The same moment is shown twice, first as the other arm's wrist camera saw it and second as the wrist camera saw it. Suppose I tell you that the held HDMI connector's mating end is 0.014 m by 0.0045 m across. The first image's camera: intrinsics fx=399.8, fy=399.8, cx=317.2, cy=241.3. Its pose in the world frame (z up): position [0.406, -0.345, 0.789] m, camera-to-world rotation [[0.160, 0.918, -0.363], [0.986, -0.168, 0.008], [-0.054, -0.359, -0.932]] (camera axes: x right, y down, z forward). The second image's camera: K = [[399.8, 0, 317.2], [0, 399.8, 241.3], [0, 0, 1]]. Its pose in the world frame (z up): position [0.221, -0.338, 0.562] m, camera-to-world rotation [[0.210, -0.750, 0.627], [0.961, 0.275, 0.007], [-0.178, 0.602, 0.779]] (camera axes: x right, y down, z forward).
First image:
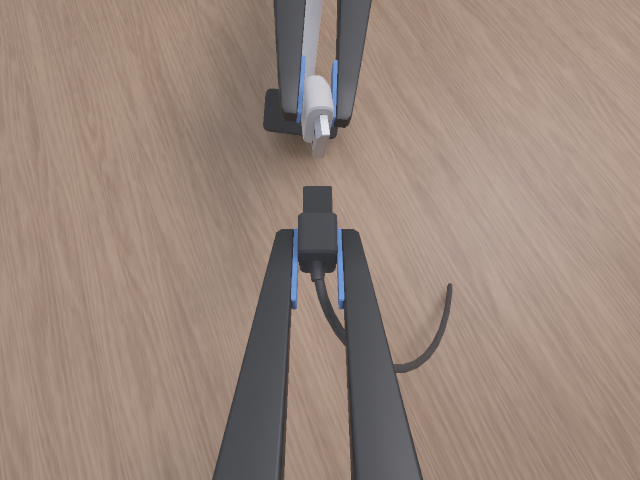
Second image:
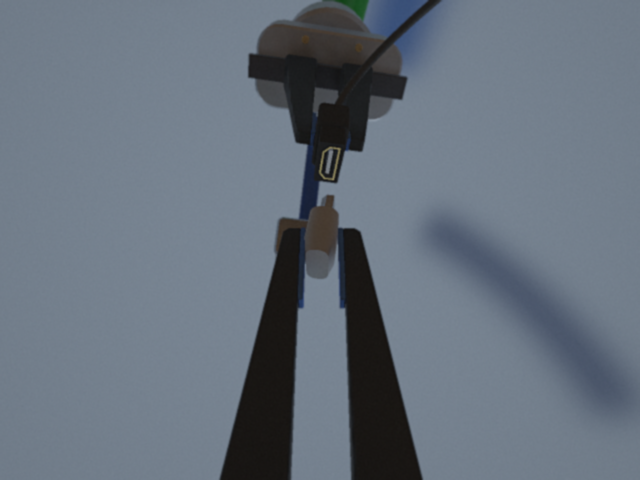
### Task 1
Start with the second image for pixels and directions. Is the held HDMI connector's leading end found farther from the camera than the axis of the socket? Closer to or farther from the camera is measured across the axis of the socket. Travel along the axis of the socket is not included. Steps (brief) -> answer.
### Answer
The second image: tip at (328, 208), socket at (329, 163)
The first image: tip at (320, 147), socket at (317, 199)
Let g be the gap along the axis, d the offset away from the second image's camera, and s the offset to the right in the second image
s ≈ 0.5 mm
In the second image it looks 16.0 mm out along the axis: 0.64 g + 0.77 d = 16.0
In the first image it looks 18.7 mm out along the axis: 0.88 g + 0.46 d - 0.05 s = 18.7
Solving: g = 18.4 mm, d = 5.5 mm
Answer: Yes

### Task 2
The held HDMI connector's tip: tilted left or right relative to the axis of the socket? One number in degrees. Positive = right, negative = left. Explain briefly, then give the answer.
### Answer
Tip at (328, 208)
20 mm back along its center line: (319, 250)
If it were straight, that would be at (326, 251)
The difference has a component of 6.2 px left
At about 3.0 px/mm, that's 6.2 / 3.0 = 2.1 mm
Its back end leans asin(2.1 / 20) = 6° that way, so its tip points right
Answer: 6

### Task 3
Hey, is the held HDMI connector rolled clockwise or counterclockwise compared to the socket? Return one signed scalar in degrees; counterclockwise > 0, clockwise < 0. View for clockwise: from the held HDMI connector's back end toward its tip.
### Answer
8

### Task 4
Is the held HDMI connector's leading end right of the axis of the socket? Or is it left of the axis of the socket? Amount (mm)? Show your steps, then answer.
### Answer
Tip at (328, 208), socket at (329, 163)
Gap along the axis ≈ 18.2 mm
Pushed straight in, it lands at (329, 174)
Its miss has a component of 1.3 px right
Scale that way ≈ 2.58 px/mm
Offset = 1.3 / 2.58 = 0.5 mm
Answer: Right, 0.5 mm

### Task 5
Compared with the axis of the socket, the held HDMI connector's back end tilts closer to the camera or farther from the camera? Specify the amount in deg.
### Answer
Closer, 1°
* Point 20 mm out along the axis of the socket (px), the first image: (317, 152)
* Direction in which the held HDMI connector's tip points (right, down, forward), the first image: [0.10, 0.92, -0.37]
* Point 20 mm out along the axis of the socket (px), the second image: (327, 200)
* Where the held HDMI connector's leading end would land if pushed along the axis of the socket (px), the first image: (320, 192)

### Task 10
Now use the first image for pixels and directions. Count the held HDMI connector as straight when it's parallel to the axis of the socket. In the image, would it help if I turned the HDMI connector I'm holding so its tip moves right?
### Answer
No

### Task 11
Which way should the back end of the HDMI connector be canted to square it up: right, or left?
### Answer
It should be canted right.

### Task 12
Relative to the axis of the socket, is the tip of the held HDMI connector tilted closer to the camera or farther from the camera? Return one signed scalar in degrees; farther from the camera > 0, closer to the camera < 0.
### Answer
0

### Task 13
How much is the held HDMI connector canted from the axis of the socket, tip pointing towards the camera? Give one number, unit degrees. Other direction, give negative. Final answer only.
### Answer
0
